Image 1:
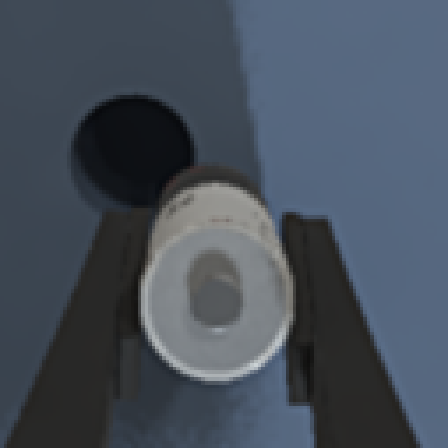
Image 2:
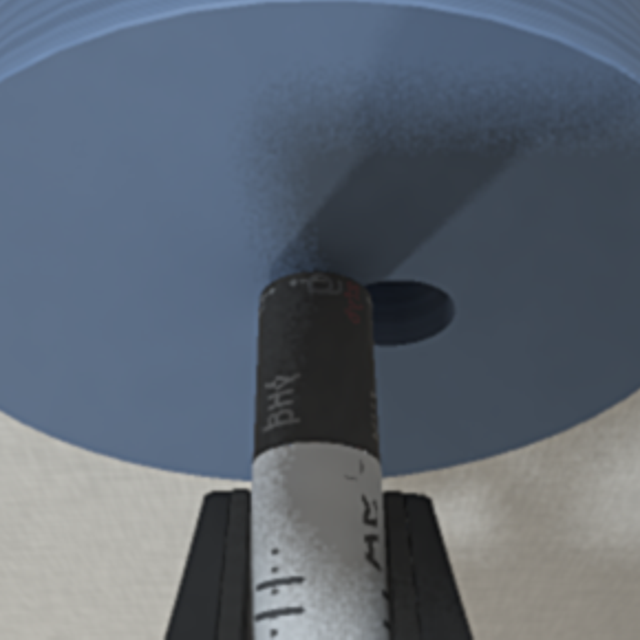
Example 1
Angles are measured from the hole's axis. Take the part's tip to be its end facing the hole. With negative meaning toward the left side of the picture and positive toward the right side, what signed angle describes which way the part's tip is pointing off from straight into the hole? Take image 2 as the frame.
+2°
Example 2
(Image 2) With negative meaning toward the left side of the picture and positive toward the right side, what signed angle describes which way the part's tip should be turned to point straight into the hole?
-2°
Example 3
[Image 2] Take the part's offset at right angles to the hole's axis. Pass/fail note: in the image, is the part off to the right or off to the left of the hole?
Off to the left
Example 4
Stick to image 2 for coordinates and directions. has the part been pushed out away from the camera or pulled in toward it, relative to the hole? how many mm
pulled in toward the camera, 7.8 mm
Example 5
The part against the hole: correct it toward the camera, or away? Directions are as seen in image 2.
away
